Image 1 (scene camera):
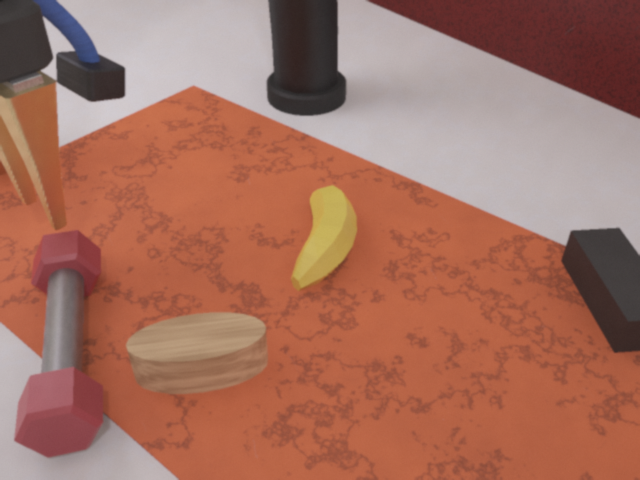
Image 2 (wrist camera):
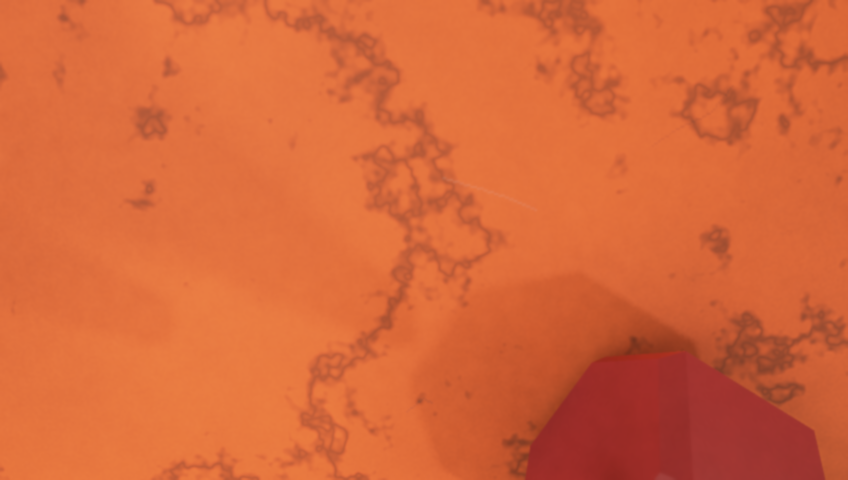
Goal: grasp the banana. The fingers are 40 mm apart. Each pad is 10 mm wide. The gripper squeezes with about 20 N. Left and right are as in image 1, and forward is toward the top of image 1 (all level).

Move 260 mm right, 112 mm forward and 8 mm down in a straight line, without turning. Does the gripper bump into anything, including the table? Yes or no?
No
